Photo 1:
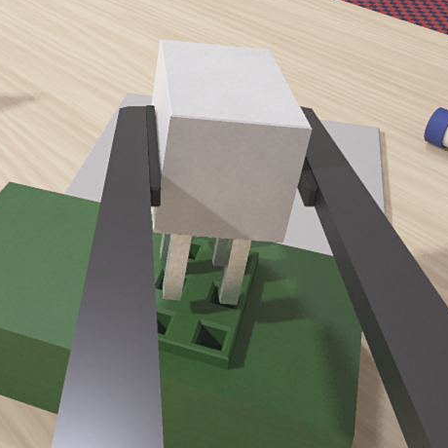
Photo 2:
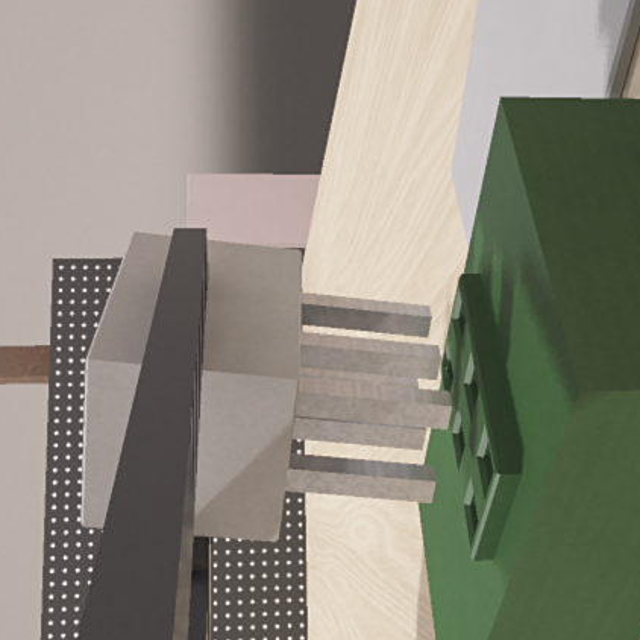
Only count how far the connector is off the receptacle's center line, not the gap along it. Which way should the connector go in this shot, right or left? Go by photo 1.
It should go right.
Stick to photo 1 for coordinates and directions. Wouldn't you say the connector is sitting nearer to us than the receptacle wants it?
No
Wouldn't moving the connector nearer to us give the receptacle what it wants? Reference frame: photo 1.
Yes
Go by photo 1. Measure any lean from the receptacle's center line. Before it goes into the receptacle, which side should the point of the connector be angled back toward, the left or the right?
It should be angled back toward the right.
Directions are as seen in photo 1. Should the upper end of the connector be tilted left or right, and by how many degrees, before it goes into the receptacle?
Left, 5 degrees
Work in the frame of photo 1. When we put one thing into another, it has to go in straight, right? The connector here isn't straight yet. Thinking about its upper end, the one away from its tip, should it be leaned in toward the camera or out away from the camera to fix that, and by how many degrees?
In toward the camera, 4 degrees.
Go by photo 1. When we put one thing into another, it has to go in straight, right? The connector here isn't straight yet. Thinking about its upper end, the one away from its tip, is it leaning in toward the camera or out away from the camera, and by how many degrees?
Out away from the camera, 4 degrees.
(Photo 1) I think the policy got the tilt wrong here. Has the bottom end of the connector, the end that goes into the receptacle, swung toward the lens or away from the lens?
toward
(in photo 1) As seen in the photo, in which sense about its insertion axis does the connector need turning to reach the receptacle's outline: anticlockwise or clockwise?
clockwise
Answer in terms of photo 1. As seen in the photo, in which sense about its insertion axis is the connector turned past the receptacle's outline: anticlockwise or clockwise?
anticlockwise
